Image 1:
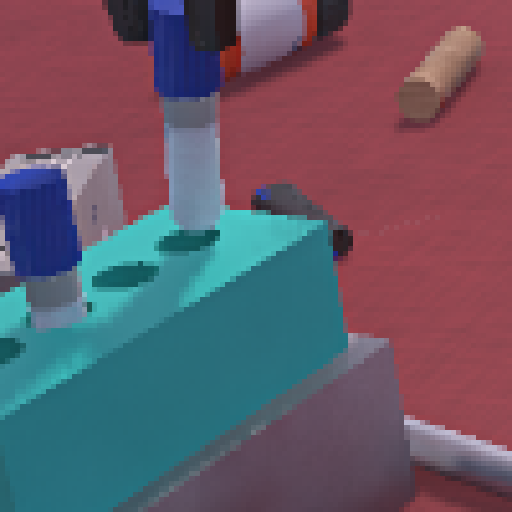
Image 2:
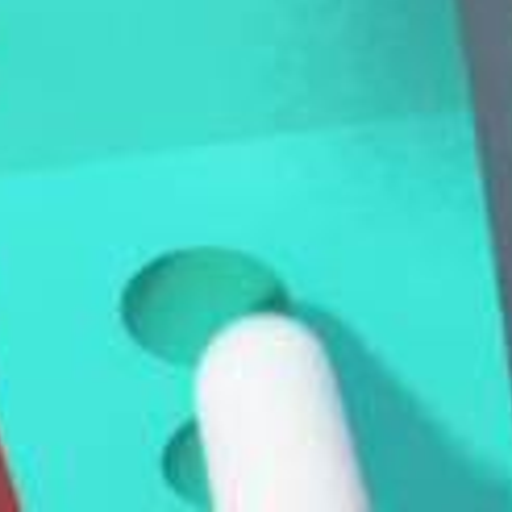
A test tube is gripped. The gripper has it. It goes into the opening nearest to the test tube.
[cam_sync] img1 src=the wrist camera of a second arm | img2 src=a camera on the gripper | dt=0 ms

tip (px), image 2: (251, 333)

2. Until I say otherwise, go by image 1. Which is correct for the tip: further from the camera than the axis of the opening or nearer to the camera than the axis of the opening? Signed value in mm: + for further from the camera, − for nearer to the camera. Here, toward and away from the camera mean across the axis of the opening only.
-2.2

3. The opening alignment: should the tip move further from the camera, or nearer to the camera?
further

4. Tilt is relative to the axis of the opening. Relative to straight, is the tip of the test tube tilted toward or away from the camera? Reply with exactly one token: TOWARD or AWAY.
AWAY

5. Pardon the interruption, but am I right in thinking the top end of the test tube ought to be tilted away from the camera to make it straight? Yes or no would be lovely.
Yes
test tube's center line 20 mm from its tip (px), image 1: (190, 113)
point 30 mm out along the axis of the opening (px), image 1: (152, 60)

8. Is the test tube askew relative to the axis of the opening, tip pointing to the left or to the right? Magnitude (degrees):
6° left

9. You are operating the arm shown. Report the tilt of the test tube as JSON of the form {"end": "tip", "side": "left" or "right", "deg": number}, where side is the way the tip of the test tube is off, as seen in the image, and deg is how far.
{"end": "tip", "side": "left", "deg": 6}
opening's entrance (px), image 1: (187, 240)
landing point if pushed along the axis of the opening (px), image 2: (251, 303)

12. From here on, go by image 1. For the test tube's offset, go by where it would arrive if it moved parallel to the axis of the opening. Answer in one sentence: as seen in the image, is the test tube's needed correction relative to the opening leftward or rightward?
Its needed correction is leftward.

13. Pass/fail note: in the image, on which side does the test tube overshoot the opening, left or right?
Right
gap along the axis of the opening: 2.2 mm
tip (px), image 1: (197, 230)
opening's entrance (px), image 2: (204, 308)
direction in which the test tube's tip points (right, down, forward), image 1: [0.03, 0.91, 0.42]
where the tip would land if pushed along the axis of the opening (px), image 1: (200, 243)

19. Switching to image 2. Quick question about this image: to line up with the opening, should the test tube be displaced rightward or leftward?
It should be displaced leftward.

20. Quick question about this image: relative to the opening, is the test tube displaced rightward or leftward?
It's displaced rightward.

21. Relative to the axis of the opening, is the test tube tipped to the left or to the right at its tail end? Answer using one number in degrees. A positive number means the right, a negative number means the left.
10
